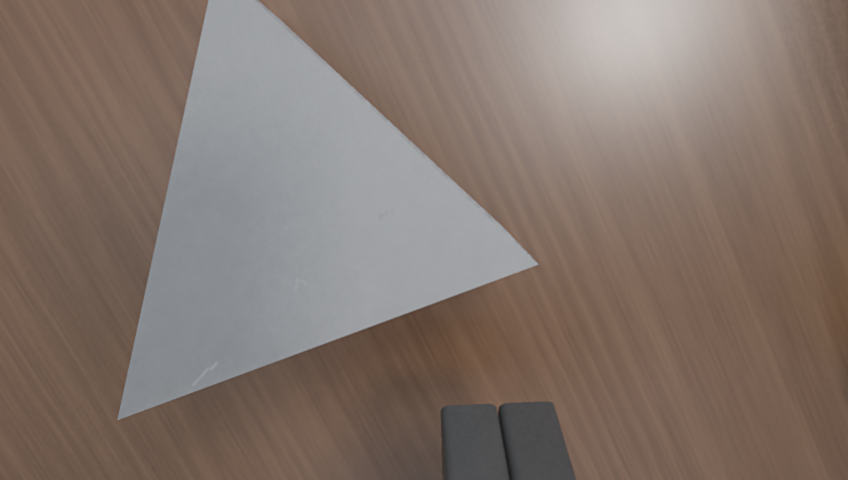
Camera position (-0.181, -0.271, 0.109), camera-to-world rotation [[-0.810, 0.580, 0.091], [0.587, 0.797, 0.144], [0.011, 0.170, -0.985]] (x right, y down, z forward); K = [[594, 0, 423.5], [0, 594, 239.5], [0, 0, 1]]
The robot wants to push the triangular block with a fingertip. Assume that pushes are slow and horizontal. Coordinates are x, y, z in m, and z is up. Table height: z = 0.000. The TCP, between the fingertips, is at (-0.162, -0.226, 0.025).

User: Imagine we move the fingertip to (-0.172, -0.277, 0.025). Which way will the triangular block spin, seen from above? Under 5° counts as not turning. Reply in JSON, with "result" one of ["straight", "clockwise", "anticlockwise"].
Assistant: {"result": "anticlockwise"}
